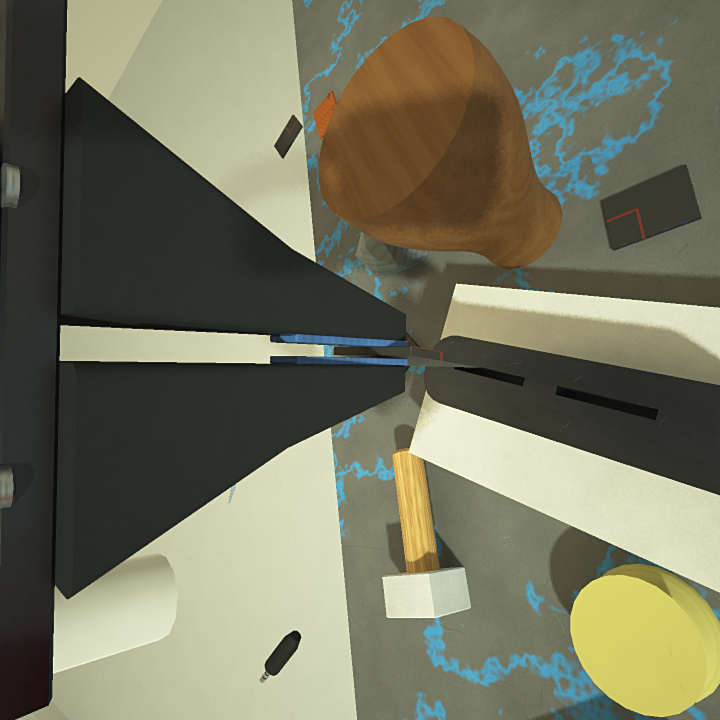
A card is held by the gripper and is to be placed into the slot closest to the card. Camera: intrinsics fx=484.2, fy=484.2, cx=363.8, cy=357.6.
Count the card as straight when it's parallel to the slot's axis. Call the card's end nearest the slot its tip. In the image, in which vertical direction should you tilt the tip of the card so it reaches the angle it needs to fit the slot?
Down
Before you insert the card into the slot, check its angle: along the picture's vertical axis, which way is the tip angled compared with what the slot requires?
Up
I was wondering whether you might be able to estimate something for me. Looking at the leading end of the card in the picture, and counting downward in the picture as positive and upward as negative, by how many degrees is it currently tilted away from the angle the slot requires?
-4°
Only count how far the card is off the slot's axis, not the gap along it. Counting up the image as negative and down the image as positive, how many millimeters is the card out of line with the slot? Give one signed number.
+1.3 mm
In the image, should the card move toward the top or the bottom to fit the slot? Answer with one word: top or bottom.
top
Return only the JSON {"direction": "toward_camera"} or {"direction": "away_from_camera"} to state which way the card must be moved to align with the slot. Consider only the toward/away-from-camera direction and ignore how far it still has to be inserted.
{"direction": "toward_camera"}
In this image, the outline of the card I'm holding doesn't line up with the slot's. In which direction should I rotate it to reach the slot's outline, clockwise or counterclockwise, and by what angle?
Clockwise, 11°.
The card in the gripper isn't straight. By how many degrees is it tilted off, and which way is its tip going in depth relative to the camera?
6°, tip away from the camera
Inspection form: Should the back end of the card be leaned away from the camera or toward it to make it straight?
The back end should be leaned 6° away from the camera.
